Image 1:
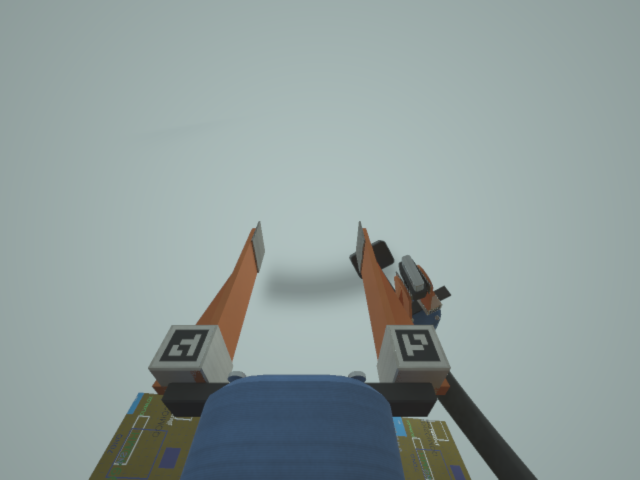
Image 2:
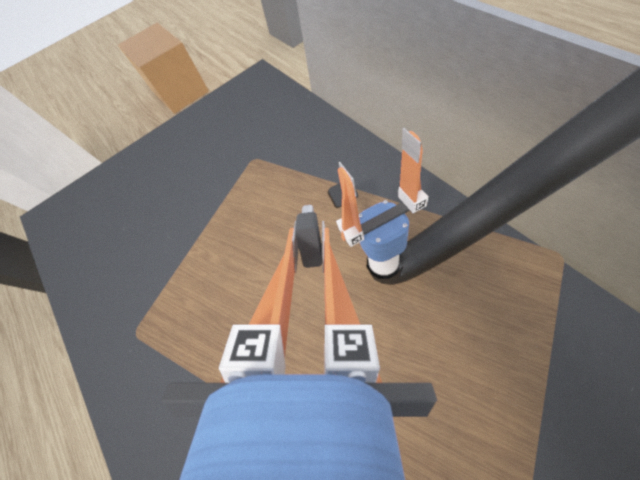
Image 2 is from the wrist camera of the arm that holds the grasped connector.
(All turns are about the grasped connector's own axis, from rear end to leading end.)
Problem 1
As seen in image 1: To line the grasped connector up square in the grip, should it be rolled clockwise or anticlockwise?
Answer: anticlockwise
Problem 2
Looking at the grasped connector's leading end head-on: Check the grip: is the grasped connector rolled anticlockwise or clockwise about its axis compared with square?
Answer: clockwise
